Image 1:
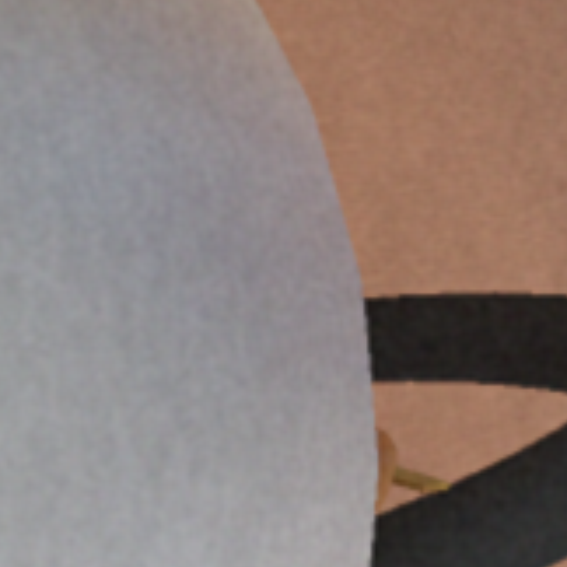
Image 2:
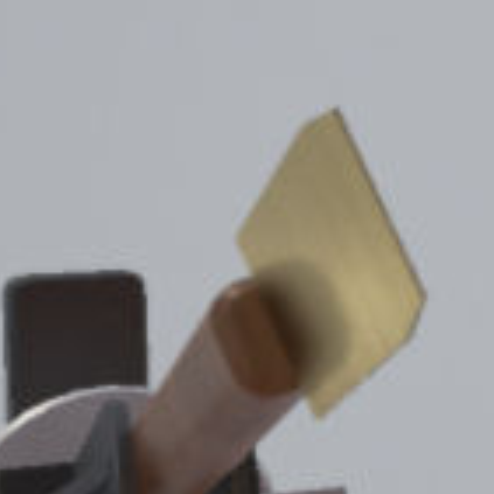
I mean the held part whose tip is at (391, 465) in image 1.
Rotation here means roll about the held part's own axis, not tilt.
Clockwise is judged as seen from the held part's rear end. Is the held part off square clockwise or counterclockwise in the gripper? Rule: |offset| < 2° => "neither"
clockwise
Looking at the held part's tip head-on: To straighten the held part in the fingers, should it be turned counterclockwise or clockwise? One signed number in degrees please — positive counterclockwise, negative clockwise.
-17.2
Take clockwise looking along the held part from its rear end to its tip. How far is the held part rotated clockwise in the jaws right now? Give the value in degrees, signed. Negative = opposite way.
17.2
